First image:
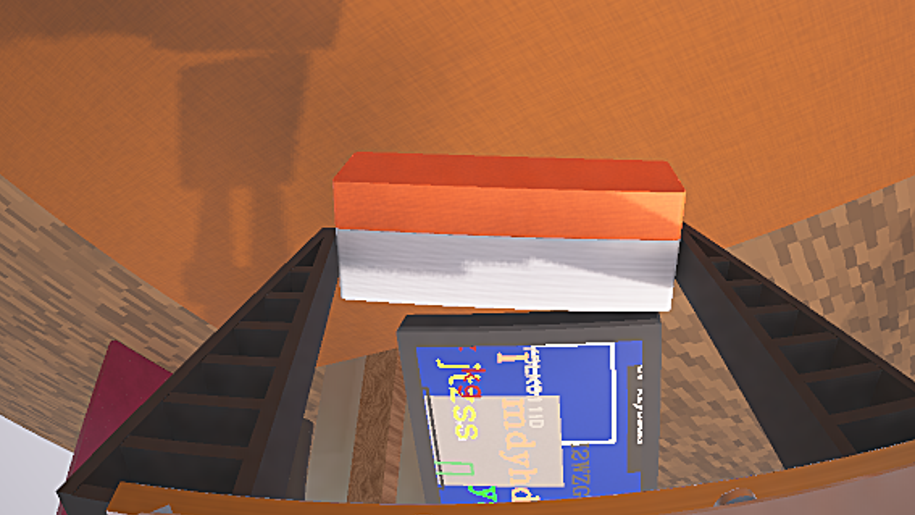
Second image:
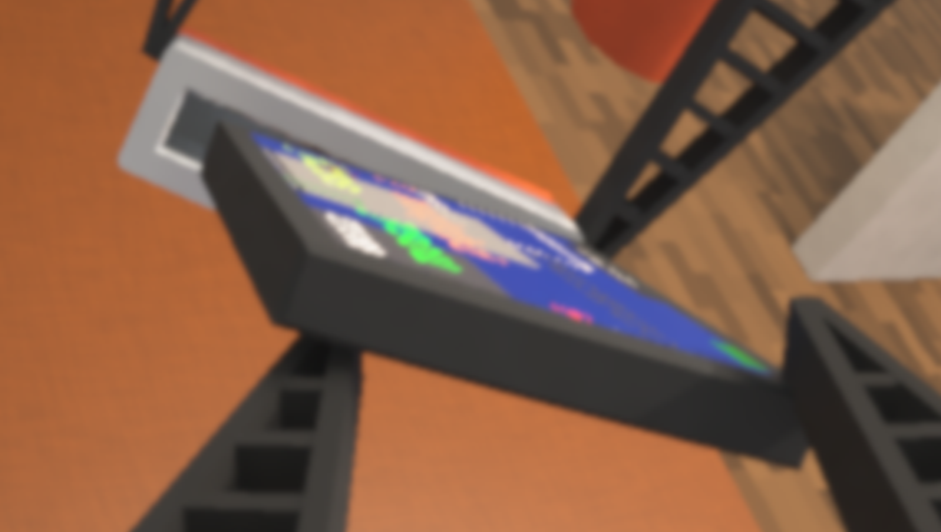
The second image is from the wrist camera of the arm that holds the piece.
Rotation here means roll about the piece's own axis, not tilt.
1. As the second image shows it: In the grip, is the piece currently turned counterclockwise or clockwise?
clockwise
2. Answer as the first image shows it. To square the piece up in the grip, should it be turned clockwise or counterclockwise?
clockwise
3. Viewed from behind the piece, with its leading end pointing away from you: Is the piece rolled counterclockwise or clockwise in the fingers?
clockwise
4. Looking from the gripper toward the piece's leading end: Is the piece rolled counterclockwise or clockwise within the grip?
clockwise
